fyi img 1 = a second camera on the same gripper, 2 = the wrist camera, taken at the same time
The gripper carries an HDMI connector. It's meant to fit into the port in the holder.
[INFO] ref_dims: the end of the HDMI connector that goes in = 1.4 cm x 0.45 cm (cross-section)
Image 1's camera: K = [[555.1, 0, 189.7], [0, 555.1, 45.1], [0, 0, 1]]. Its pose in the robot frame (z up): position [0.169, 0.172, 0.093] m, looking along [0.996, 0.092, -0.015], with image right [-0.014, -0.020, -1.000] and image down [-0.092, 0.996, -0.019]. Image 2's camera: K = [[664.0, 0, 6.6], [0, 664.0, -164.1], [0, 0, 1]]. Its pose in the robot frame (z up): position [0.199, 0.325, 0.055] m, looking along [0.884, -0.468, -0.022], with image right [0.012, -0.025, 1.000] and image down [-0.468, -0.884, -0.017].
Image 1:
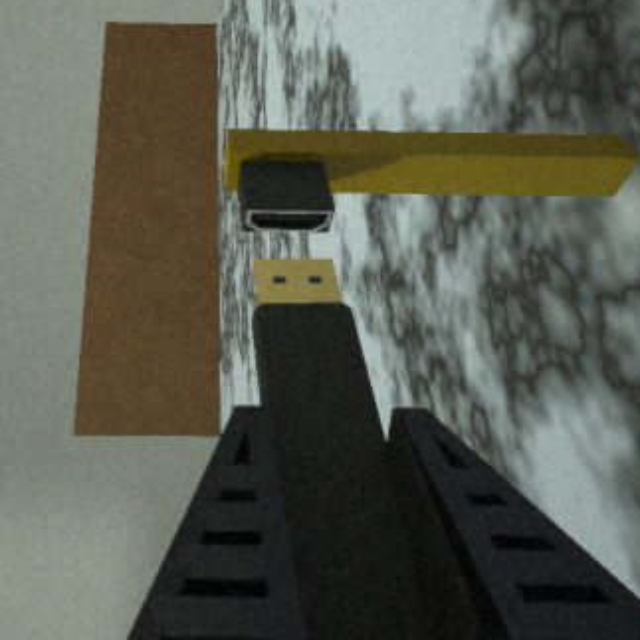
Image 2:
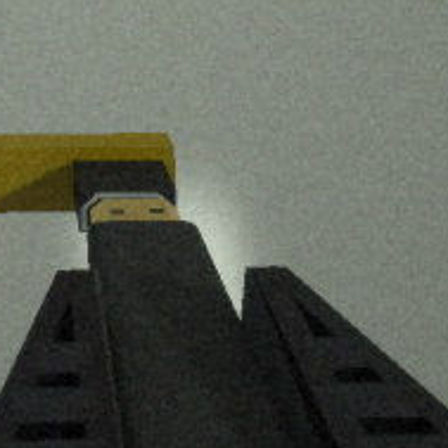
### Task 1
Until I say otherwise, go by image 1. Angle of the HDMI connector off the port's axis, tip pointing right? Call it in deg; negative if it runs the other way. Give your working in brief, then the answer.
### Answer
Tip at (291, 265)
30 mm back along its center line: (327, 461)
If it were straight, that would be at (324, 461)
The difference has a component of 3.3 px right
At about 7.31 px/mm, that's 3.3 / 7.31 = 0.5 mm
Its tail end leans asin(0.5 / 30) = 1° that way, so its tip points left
=> -1
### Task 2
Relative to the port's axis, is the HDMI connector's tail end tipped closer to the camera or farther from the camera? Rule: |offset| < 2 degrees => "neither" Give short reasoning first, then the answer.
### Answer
If it were straight, the HDMI connector would be seen about 58° from end-on
It's seen about 58° from end-on
Its tail end leans 58 - 58 = 0°
=> neither
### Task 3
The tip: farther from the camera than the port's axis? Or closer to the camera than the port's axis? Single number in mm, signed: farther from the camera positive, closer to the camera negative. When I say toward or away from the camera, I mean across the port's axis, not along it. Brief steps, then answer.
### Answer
Image 1: tip at (291, 265), port at (288, 221)
Image 2: tip at (133, 212), port at (128, 212)
Let g be the gap along the axis, d the offset away from image 1's camera, and s the offset to the right in image 1
s ≈ -0.7 mm
In image 1 it looks 7.5 mm out along the axis: 0.81 g + 0.59 d = 7.5
In image 2 it looks 0.2 mm out along the axis: 0.47 g - 0.88 d - 0.05 s = 0.2
Solving: g = 6.8 mm, d = 3.4 mm
=> 3.4
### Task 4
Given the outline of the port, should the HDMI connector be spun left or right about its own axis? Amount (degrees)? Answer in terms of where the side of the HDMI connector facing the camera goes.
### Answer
1 degree right
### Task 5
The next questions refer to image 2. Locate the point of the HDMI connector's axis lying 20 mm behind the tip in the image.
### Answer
(156, 291)
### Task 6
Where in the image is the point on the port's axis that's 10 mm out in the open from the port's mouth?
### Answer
(138, 245)
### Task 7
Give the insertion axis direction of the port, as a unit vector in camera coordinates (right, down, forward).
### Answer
[0.02, 0.05, 1.00]
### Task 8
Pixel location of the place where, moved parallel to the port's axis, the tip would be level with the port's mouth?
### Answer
(127, 191)
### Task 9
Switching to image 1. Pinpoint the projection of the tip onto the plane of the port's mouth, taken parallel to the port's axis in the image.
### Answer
(286, 232)
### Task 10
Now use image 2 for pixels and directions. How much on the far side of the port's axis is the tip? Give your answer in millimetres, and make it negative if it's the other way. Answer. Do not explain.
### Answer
-3.3
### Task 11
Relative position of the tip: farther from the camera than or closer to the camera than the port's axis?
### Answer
Closer
